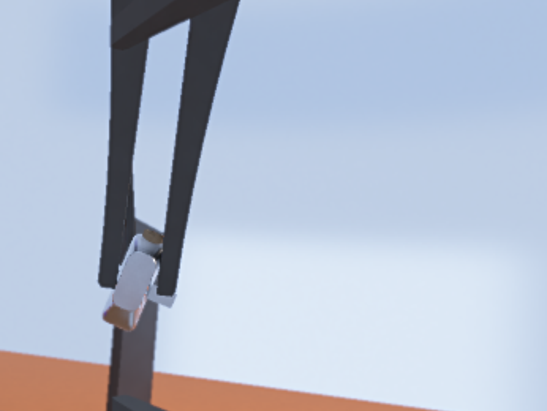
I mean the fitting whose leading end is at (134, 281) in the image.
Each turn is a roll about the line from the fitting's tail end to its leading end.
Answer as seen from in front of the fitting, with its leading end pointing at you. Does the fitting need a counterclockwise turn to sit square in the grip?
Yes
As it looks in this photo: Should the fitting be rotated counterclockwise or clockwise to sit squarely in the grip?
Counterclockwise
